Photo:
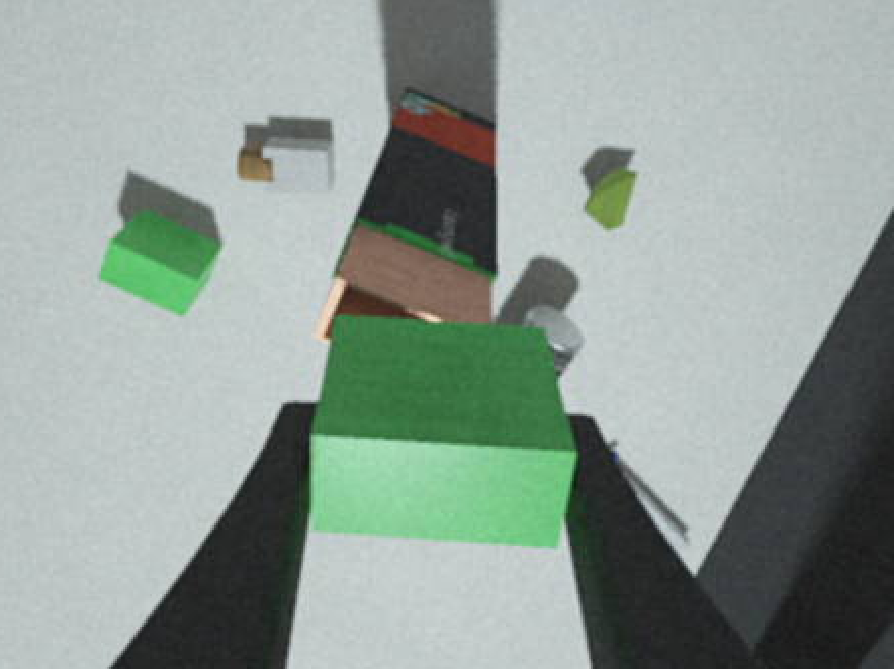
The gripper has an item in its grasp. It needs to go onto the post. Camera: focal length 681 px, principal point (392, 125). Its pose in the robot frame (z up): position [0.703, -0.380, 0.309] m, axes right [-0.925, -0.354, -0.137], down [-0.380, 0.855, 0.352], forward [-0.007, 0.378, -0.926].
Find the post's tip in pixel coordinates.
(400, 339)

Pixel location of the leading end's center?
(435, 363)

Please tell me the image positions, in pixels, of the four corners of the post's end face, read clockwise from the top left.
(336, 277), (492, 341), (460, 397), (311, 337)

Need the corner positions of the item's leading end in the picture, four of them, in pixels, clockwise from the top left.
(334, 313), (544, 326), (531, 410), (333, 398)

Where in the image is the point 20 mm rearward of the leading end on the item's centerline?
(438, 471)

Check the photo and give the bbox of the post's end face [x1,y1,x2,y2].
[311, 277, 492, 397]

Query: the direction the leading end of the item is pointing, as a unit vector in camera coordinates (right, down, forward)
[0.04, -0.37, 0.93]

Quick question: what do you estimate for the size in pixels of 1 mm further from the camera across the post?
4.6

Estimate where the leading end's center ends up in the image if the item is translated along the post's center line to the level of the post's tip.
(440, 318)

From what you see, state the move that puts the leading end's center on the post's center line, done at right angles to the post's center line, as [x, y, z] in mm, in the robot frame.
[4.8, 7.2, 0.0]

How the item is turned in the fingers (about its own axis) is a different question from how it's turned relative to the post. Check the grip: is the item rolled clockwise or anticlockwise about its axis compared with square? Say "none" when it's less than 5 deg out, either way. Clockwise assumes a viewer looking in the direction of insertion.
none

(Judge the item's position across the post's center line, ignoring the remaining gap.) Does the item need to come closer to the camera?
No.

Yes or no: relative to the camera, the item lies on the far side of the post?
No

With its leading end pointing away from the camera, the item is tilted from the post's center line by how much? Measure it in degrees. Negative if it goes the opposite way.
-1

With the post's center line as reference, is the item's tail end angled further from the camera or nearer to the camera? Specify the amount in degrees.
further, 1 deg

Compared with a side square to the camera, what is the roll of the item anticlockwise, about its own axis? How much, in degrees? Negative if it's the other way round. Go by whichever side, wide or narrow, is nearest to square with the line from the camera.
-5

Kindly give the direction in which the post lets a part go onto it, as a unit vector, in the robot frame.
[0.00, 0.00, -1.00]

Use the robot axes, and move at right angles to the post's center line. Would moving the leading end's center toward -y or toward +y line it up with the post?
+y

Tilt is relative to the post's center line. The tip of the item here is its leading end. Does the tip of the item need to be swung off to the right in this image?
Yes.

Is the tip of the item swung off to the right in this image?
No.

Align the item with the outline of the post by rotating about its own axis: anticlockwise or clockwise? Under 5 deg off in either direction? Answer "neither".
clockwise
